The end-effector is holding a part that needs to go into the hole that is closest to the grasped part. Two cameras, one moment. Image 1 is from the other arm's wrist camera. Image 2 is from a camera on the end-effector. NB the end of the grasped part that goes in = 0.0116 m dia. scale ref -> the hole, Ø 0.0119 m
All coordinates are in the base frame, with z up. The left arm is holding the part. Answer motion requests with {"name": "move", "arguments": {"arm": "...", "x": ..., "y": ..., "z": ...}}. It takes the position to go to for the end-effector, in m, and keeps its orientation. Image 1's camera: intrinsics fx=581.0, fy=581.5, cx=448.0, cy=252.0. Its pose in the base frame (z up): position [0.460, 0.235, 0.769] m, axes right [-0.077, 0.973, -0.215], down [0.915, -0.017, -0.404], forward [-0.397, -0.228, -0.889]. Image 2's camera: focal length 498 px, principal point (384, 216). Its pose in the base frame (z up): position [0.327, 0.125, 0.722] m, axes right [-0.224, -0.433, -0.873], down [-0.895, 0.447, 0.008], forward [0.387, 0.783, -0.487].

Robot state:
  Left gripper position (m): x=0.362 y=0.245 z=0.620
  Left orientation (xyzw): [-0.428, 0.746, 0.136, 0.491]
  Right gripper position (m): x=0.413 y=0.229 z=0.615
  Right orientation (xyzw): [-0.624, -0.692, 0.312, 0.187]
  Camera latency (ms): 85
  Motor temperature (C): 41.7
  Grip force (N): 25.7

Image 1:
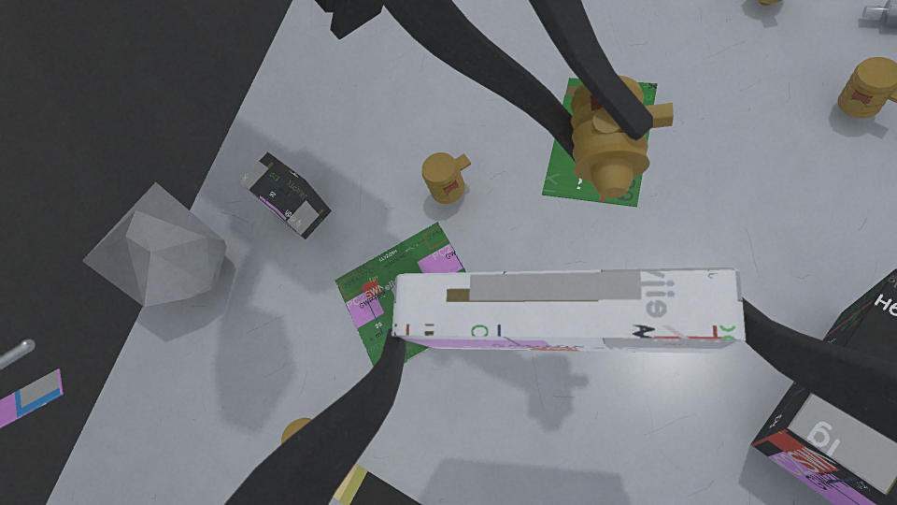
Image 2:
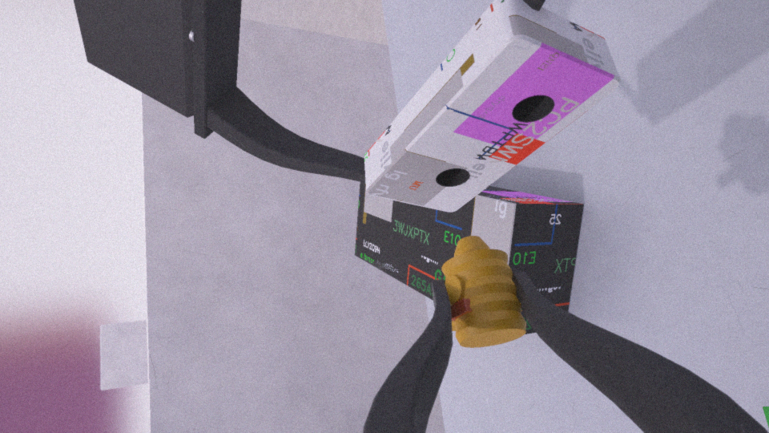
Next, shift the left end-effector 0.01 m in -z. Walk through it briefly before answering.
Now at x=0.362 y=0.245 z=0.620
Move by x=0.000 y=0.000 z=-0.010
x: 0.362 + 0.000 = 0.362
y: 0.245 + 0.000 = 0.245
z: 0.620 - 0.010 = 0.610
Answer: {"name": "move", "arguments": {"arm": "left", "x": 0.362, "y": 0.245, "z": 0.610}}
